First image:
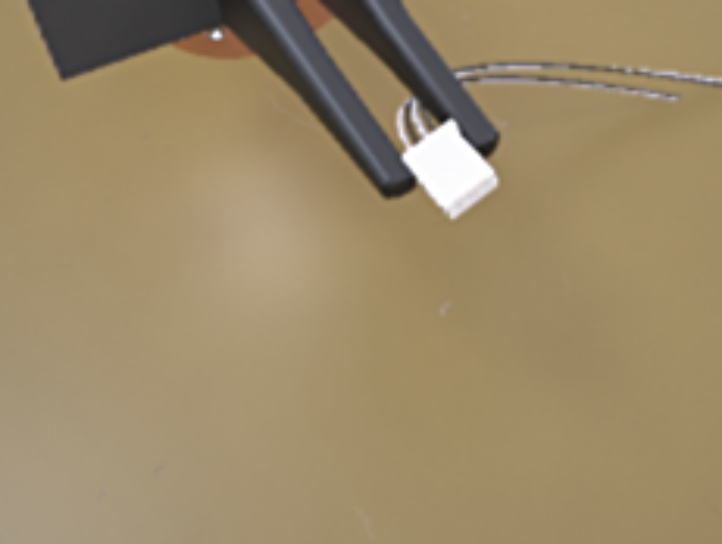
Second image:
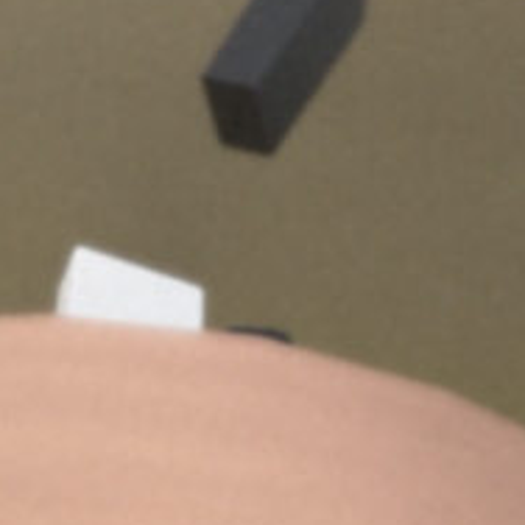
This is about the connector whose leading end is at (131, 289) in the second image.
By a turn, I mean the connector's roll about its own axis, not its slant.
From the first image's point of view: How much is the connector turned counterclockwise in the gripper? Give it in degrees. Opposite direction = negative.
19
